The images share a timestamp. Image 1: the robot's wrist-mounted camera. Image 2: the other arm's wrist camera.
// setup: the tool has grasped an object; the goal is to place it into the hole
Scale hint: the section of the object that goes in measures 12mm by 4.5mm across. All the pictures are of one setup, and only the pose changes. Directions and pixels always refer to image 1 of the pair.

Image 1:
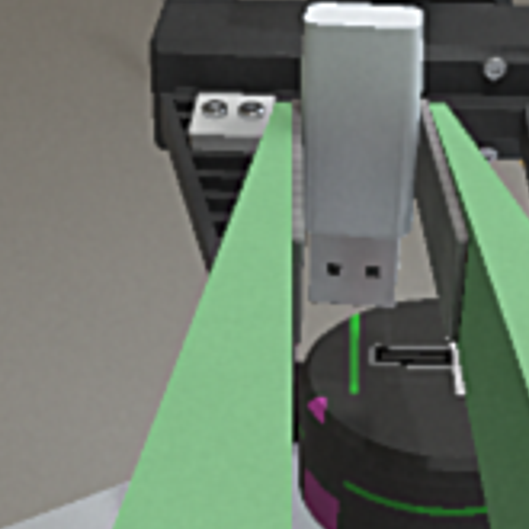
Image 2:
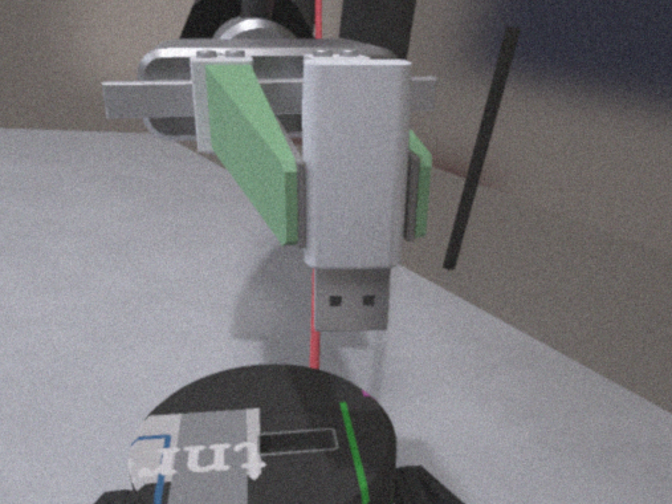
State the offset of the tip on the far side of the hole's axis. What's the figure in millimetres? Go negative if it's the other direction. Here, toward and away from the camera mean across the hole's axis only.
-10
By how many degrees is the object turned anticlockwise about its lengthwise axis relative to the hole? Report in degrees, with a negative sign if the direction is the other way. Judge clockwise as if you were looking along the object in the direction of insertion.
-5
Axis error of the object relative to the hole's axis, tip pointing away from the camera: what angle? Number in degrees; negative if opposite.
0
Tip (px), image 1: [352, 297]
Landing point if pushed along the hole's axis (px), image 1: [347, 389]

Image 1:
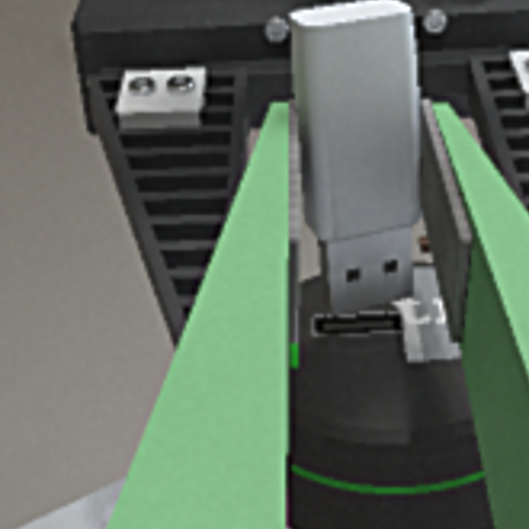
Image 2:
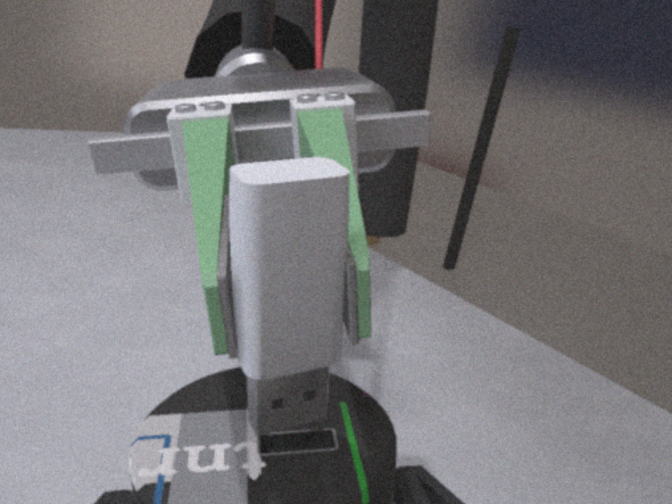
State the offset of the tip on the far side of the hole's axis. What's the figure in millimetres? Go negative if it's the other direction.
-1
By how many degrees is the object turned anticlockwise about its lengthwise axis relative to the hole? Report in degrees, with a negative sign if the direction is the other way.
17
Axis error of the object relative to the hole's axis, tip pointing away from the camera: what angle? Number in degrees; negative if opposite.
-3
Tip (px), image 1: [368, 300]
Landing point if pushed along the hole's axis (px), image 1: [368, 325]

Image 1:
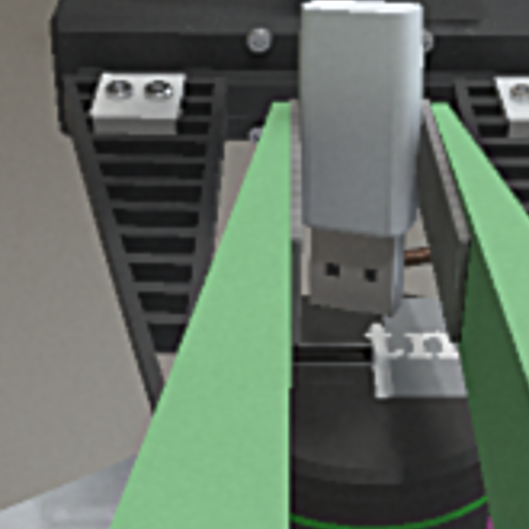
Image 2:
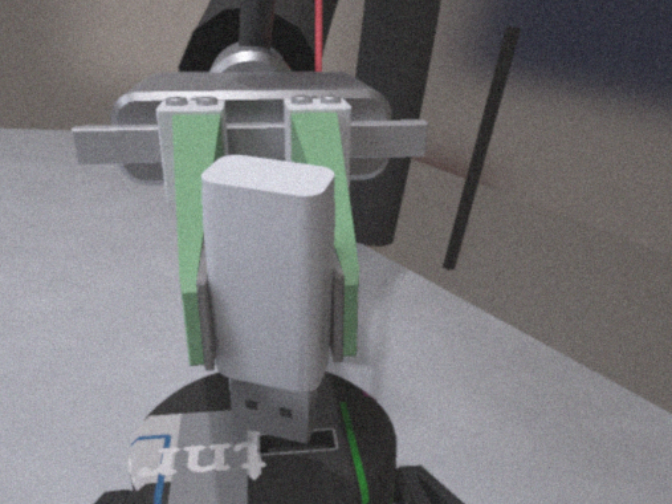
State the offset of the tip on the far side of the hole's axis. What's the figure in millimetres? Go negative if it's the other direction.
3
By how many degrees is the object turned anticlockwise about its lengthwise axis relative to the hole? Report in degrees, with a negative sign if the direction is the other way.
-22
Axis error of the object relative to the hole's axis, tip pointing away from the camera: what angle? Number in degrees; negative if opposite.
-9
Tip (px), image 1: [356, 305]
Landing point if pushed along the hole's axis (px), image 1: [354, 342]

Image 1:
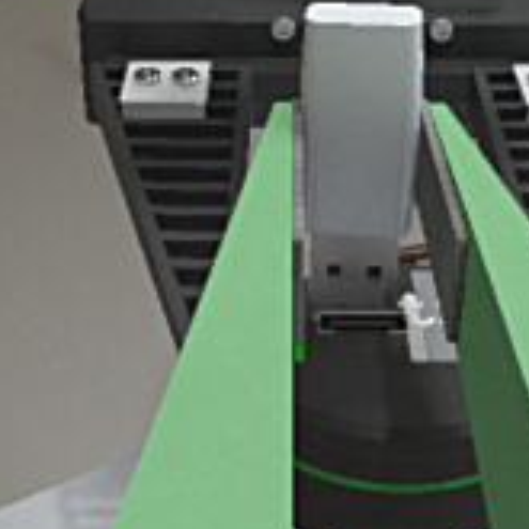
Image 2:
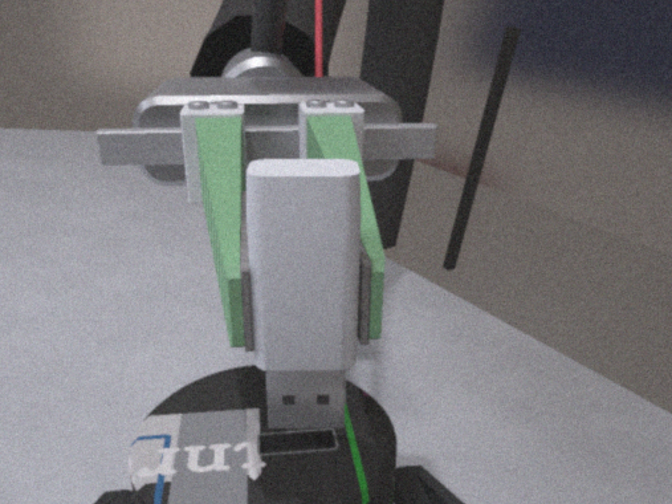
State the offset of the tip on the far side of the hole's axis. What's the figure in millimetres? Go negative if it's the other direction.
0
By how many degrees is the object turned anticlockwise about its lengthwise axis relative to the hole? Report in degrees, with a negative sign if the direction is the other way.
-6
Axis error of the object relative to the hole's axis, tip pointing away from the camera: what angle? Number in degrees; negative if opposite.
-1
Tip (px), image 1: [353, 298]
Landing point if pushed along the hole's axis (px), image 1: [351, 323]

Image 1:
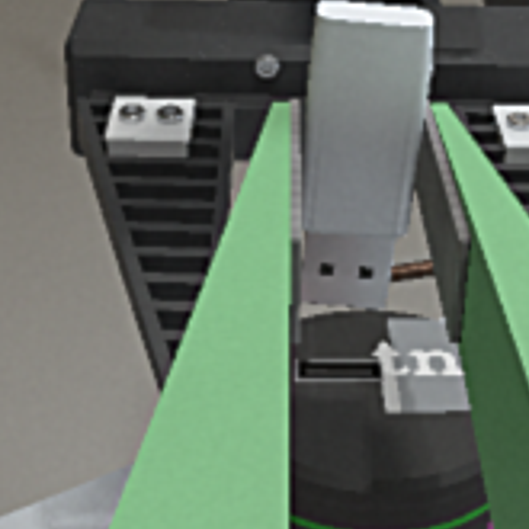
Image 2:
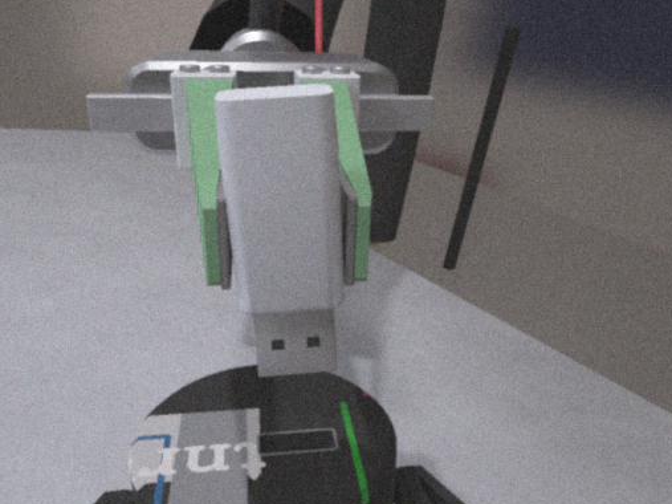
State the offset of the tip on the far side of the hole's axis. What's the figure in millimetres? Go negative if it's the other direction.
-2
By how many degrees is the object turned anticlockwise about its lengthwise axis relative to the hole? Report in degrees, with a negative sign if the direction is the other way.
-3
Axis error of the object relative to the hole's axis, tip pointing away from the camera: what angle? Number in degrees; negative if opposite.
-2
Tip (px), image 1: [341, 299]
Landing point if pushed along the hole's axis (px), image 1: [336, 377]
